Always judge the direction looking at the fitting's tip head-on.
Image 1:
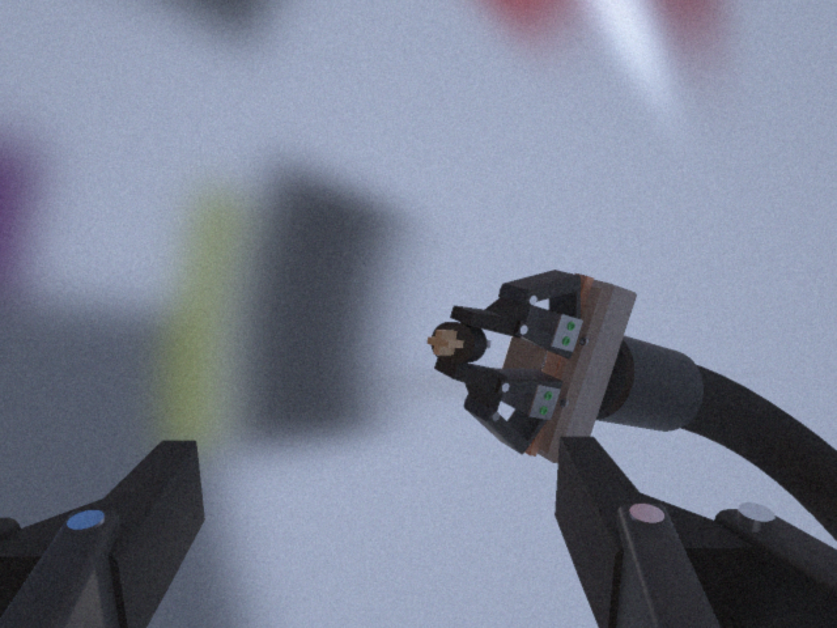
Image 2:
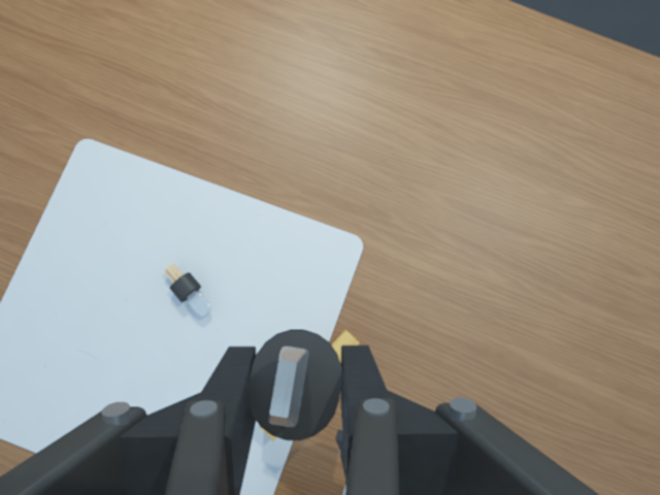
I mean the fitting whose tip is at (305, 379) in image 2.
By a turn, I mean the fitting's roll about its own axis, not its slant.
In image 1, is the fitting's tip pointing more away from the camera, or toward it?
Toward
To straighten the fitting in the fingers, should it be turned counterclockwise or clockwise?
Clockwise
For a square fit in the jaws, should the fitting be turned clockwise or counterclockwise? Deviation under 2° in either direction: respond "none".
Clockwise
